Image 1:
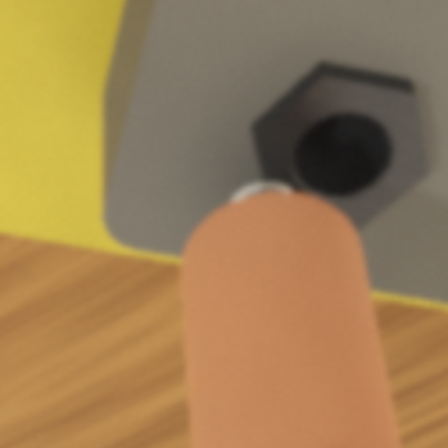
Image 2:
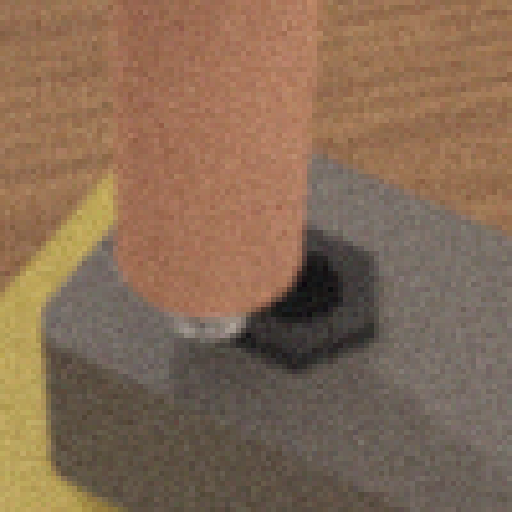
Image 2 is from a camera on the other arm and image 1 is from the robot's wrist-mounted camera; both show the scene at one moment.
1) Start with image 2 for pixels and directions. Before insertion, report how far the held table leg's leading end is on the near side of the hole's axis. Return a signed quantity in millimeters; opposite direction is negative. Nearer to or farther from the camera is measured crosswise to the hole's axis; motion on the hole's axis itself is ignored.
+5.2
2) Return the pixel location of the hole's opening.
[296, 285]
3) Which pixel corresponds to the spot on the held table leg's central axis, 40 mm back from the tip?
[213, 56]
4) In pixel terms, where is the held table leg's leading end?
[206, 312]
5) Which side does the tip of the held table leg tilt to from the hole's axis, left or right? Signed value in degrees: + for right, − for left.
0
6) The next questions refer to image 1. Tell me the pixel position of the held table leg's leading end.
[263, 214]
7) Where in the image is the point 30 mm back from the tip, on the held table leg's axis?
[284, 374]
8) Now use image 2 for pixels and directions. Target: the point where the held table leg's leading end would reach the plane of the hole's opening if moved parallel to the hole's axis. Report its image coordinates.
[206, 313]
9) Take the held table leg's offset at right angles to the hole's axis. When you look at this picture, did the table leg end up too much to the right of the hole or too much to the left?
left
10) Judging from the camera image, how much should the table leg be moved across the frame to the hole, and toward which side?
10.6 mm toward the right
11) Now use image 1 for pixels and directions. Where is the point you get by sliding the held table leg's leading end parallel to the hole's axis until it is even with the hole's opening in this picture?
[263, 213]
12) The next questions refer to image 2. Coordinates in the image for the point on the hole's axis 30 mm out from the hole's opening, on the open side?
[310, 100]
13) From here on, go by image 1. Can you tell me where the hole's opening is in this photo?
[342, 157]
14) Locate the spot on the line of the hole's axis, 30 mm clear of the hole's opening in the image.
[374, 317]
